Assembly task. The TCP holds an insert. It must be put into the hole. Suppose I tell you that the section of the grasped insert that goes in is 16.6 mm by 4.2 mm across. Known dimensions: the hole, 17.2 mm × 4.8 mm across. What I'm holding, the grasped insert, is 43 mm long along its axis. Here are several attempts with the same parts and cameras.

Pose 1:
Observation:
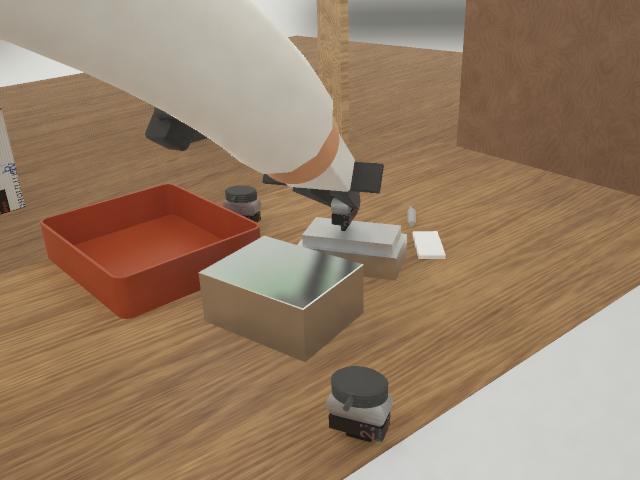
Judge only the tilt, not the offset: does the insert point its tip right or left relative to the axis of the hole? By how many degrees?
0 deg
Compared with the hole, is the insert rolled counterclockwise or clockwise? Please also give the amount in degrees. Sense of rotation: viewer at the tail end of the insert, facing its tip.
0 deg
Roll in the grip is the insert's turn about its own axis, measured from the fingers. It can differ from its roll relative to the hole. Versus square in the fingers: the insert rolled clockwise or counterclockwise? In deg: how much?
0 deg
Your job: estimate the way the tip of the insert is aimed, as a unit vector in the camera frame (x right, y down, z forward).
[0.03, 0.90, 0.43]

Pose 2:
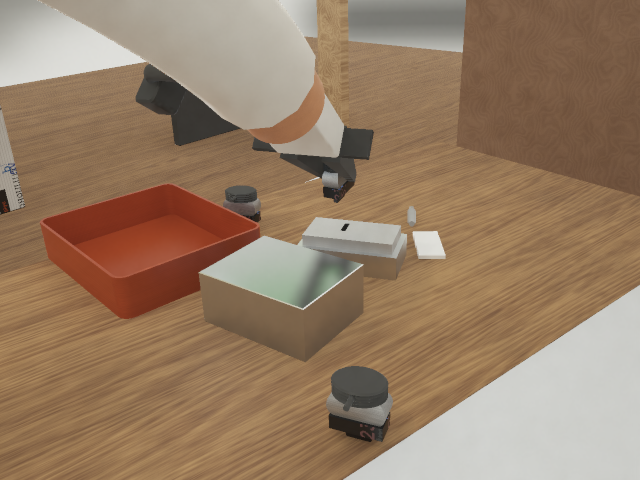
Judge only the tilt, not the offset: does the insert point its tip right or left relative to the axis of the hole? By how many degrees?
Right, 1 deg
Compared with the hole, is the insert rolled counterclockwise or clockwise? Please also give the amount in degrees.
Clockwise, 9 deg
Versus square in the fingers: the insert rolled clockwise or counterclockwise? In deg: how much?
Clockwise, 7 deg
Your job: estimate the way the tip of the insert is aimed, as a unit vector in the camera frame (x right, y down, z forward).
[0.04, 0.86, 0.51]
